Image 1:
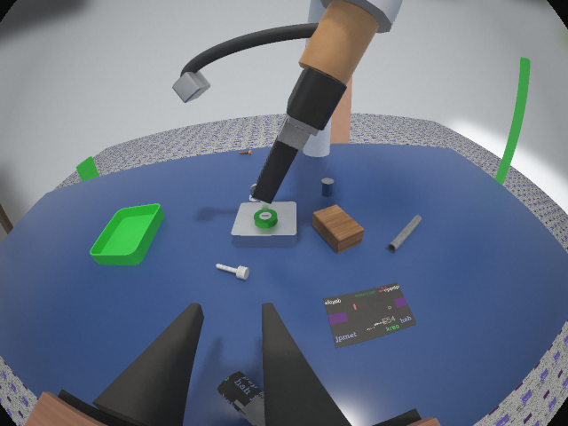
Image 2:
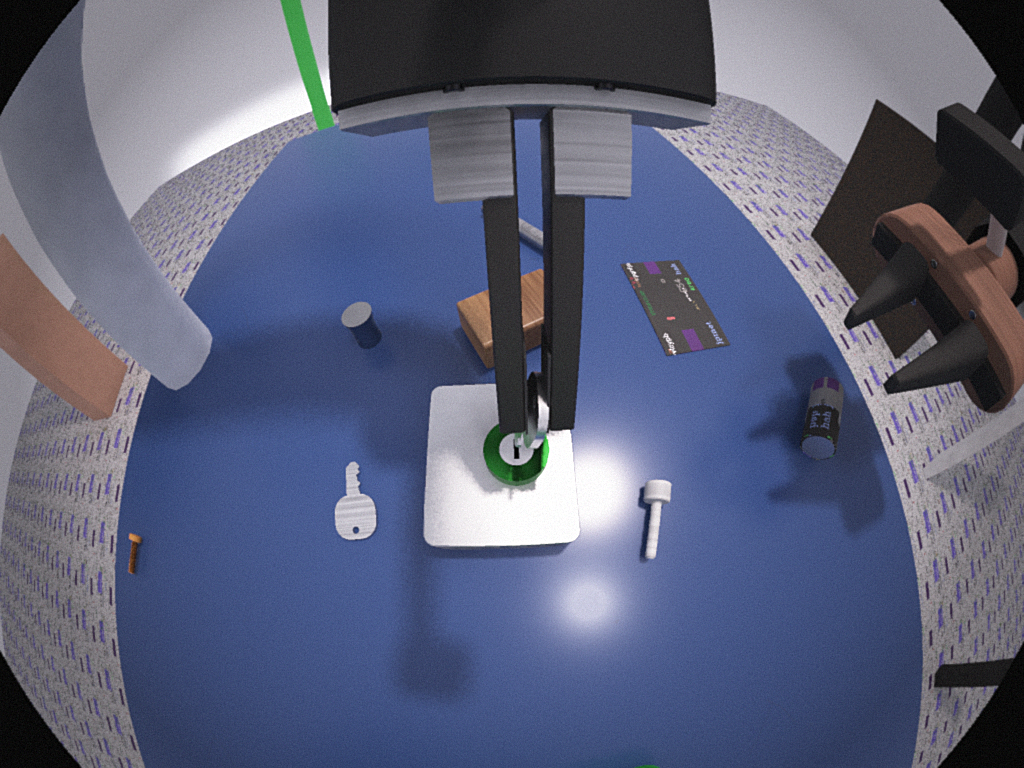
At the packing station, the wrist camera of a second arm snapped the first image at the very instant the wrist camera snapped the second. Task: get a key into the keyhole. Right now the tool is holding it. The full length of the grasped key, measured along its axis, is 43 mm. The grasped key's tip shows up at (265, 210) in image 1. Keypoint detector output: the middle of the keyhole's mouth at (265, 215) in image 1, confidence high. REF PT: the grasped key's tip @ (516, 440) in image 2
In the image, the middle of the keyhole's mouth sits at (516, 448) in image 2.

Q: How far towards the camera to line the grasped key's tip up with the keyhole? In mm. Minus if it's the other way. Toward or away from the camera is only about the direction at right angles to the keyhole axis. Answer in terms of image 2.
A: 0.8

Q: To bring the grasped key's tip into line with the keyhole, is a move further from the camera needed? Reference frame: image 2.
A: no

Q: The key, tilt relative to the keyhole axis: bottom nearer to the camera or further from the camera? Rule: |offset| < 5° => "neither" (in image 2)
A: neither

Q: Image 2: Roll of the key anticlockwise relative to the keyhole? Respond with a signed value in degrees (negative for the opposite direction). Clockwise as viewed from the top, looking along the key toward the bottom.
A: 0

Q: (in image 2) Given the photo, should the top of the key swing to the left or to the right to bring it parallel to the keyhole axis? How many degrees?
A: left, 12°

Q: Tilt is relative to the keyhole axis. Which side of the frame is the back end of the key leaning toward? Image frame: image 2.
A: Right
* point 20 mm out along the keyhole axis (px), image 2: (515, 432)
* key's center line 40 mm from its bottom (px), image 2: (540, 398)
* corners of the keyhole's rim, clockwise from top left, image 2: (513, 439), (518, 438), (519, 458), (514, 459)
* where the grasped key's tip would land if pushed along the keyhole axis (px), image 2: (517, 447)
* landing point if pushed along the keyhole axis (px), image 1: (266, 215)

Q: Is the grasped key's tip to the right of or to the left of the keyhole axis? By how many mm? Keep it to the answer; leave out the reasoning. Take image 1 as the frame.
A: right, 0.8 mm

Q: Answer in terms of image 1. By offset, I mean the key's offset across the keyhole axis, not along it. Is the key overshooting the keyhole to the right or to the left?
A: right
